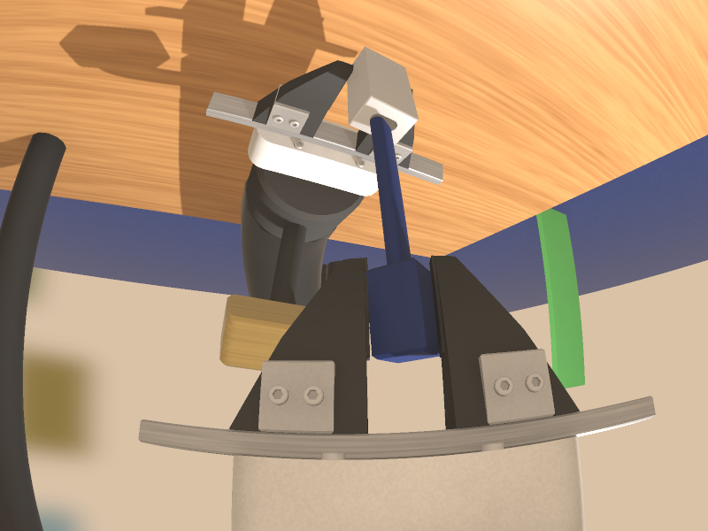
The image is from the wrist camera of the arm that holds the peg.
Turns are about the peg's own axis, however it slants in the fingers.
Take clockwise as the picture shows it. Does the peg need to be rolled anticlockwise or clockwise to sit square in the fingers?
clockwise
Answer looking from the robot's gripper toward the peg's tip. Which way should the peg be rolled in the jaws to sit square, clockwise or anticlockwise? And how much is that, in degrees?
27.9° clockwise
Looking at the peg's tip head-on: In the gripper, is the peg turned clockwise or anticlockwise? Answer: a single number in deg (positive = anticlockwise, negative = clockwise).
-27.9
